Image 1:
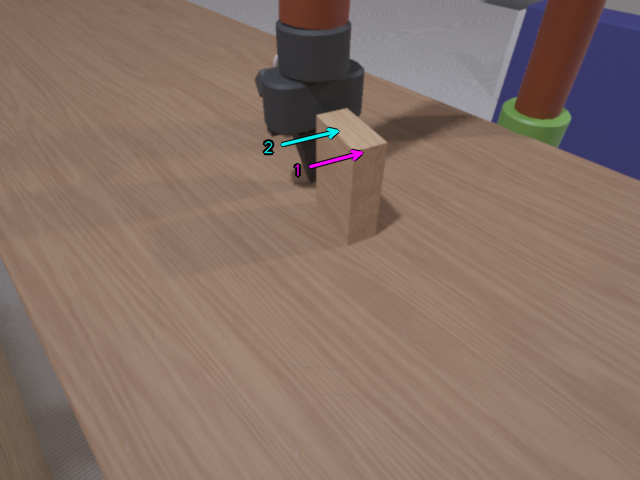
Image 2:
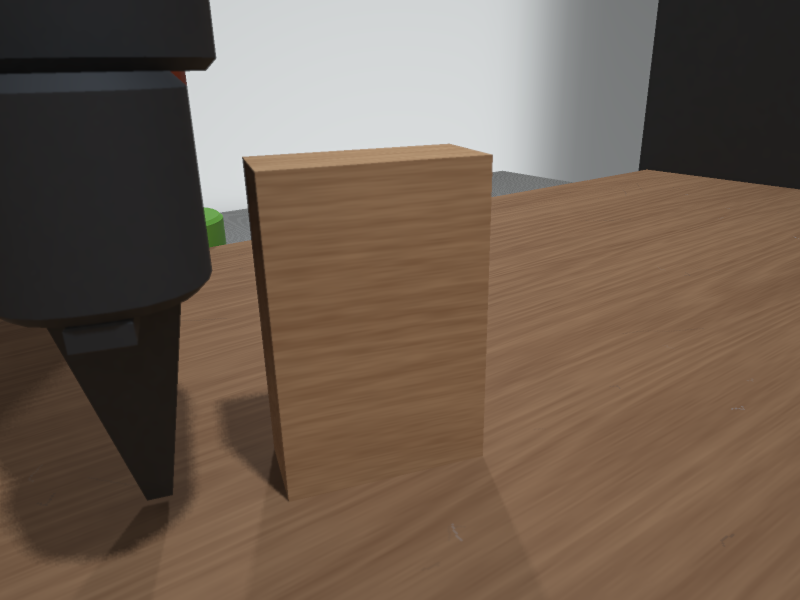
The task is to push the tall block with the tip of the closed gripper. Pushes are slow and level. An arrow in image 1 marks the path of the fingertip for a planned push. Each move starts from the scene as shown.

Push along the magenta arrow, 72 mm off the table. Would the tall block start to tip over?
Yes

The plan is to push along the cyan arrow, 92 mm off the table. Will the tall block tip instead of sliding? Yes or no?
Yes
